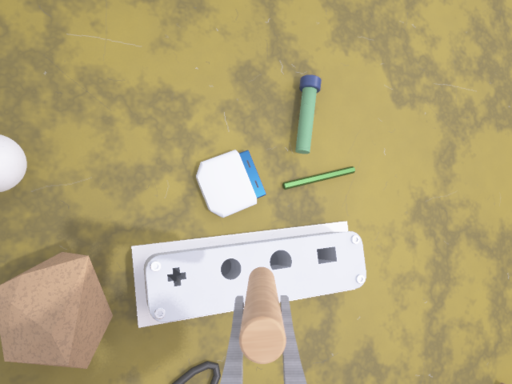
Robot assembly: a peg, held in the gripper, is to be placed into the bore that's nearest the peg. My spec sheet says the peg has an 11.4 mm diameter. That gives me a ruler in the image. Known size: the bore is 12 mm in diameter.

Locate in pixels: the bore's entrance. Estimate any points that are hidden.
(231, 269)
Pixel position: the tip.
(261, 279)
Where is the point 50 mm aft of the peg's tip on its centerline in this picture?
(262, 310)
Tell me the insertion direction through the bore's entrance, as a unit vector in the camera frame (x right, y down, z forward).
[-0.30, 0.10, 0.95]
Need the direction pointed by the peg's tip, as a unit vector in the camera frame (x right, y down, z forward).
[0.01, 0.03, 1.00]
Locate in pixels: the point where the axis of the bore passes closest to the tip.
(261, 279)
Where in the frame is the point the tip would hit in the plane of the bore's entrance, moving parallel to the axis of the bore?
(231, 269)
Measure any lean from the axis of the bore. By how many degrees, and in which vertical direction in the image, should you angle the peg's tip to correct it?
5° down
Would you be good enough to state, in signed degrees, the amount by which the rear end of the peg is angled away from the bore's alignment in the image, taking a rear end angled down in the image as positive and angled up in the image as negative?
+5°
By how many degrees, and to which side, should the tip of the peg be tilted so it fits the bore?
18° to the left
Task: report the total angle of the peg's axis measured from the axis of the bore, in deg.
19 degrees
